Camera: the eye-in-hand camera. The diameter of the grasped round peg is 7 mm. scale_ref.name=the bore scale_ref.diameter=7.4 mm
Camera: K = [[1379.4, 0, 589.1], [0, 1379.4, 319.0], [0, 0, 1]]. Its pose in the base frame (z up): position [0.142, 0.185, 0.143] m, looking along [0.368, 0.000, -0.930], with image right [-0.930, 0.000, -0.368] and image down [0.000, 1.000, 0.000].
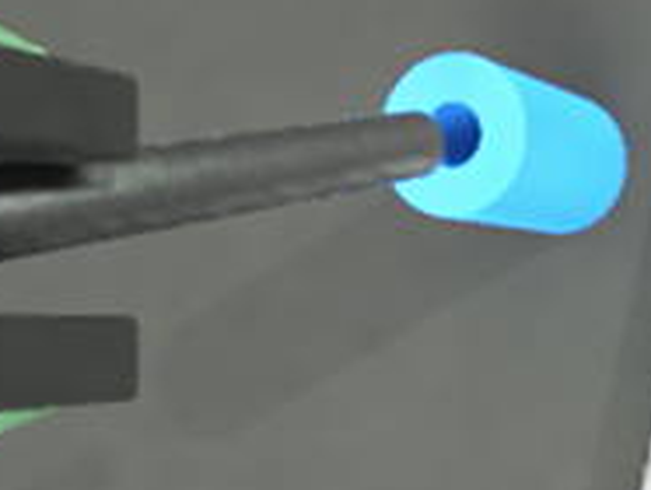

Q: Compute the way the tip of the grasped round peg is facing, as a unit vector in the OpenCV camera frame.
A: [0.54, -0.21, 0.81]
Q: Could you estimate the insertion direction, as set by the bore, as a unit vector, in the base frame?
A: [0.00, 0.00, -1.00]
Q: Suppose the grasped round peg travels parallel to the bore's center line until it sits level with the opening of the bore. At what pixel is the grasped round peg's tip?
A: (466, 156)
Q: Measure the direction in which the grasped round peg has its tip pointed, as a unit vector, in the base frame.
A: [-0.20, -0.21, -0.96]
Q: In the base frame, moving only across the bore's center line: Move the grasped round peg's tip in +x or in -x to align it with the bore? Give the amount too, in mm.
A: +x, 1.7 mm
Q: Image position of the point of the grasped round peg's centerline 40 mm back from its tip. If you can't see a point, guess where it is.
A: (82, 199)
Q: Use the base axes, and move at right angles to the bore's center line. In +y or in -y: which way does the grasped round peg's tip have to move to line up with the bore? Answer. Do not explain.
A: -y
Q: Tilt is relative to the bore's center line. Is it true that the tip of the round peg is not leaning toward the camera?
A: No
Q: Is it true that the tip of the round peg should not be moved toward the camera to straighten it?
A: Yes
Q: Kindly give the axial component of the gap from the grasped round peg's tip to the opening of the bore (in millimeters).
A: 11.0 mm
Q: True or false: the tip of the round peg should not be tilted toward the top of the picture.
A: True
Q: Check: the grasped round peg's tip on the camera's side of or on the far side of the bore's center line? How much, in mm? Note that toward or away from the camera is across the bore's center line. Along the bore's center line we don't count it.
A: Camera's side, 2.3 mm
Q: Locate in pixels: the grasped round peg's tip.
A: (416, 144)
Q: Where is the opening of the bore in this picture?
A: (451, 134)
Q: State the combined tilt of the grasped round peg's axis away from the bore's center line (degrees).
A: 17°
